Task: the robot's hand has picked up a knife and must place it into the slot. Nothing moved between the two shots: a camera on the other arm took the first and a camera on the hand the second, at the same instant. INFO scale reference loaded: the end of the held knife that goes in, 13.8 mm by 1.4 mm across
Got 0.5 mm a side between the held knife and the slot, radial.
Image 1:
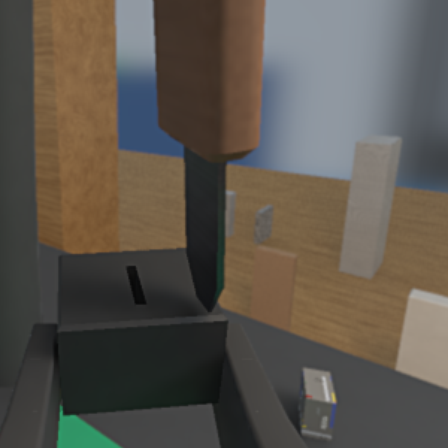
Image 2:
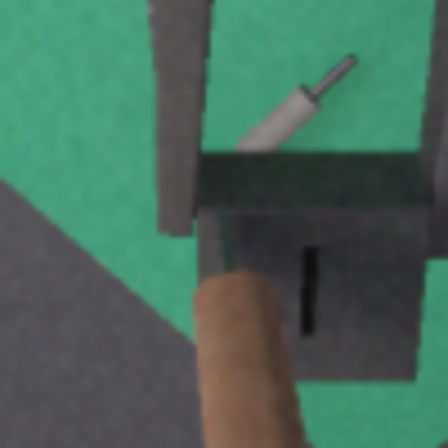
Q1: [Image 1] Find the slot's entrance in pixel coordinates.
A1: (135, 283)
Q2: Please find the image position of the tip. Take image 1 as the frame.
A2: (203, 304)
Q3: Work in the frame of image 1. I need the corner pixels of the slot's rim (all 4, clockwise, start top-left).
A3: (125, 266), (135, 265), (146, 304), (135, 305)
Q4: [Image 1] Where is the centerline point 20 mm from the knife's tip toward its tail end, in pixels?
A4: (203, 210)
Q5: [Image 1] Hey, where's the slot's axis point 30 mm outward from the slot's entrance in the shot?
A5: (137, 147)
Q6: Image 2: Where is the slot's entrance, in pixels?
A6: (309, 294)
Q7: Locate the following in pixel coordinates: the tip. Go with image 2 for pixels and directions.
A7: (225, 233)
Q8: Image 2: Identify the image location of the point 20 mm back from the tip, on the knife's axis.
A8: (235, 302)
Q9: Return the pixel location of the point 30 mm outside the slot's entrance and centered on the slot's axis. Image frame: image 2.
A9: (320, 408)
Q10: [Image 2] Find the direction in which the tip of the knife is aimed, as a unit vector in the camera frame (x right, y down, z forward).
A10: [-0.06, -0.54, 0.84]
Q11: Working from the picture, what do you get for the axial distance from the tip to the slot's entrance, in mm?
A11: 1 mm
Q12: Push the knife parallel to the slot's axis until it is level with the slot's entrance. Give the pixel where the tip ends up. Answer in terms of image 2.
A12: (225, 230)
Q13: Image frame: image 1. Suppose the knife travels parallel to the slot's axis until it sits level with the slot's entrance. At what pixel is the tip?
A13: (203, 308)
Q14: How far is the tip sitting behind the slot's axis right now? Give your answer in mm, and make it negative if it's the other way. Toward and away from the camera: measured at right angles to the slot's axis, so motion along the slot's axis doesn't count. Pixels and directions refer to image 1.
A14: -7
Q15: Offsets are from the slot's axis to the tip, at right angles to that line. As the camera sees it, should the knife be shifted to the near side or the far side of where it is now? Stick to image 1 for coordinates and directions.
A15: the far side
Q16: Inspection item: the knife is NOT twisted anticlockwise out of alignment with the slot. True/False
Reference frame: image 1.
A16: False
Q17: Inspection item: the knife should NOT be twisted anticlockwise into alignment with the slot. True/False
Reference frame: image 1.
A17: True
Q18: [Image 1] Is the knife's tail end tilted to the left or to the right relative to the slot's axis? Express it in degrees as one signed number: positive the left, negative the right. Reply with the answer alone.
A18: 3.9
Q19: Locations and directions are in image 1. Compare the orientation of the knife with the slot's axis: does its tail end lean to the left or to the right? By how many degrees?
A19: Left, 3.9°
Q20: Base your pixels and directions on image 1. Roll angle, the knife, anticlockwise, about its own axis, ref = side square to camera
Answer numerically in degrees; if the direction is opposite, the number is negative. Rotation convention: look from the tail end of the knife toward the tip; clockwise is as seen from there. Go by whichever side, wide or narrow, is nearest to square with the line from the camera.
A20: 24.7
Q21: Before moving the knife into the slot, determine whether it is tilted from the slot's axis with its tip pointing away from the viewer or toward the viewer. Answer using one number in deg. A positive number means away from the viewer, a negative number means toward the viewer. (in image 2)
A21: -0.3
